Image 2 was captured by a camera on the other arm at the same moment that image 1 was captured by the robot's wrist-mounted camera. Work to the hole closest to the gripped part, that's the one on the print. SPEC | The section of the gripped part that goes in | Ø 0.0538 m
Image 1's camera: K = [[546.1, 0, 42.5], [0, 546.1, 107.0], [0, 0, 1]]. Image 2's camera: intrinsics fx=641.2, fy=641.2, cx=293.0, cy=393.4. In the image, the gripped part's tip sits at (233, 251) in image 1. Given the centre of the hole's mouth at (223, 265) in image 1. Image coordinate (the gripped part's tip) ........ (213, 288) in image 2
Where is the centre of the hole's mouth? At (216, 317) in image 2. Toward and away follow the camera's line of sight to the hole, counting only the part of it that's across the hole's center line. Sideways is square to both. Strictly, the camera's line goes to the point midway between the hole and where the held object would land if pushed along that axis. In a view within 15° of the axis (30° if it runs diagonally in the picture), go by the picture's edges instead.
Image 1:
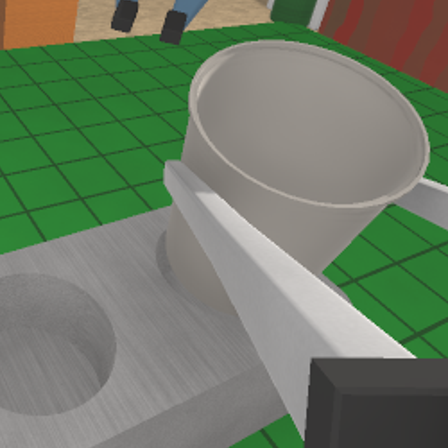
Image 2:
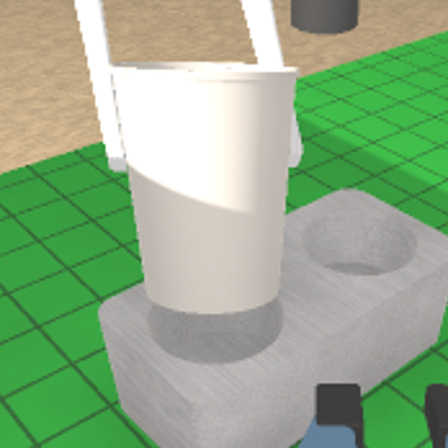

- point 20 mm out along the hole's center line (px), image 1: (236, 229)
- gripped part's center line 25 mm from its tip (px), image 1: (250, 217)
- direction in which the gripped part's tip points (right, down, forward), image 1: [0.00, 0.69, 0.72]
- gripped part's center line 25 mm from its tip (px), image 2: (211, 228)
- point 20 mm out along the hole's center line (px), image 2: (213, 278)
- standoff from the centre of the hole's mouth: 12.0 mm
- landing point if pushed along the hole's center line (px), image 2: (215, 311)
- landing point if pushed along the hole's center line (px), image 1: (225, 272)
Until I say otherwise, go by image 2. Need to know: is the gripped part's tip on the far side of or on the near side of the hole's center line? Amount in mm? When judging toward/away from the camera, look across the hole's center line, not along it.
far side, 4.0 mm
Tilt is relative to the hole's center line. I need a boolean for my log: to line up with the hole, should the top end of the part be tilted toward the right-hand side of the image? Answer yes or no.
no
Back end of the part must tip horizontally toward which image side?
Left
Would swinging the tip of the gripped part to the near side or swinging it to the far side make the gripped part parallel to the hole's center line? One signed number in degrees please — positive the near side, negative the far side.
-17
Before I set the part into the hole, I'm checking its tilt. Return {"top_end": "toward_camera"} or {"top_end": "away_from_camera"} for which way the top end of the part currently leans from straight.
{"top_end": "away_from_camera"}
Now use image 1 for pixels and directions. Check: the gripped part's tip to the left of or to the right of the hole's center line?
right
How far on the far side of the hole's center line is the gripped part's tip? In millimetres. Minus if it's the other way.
-3.6
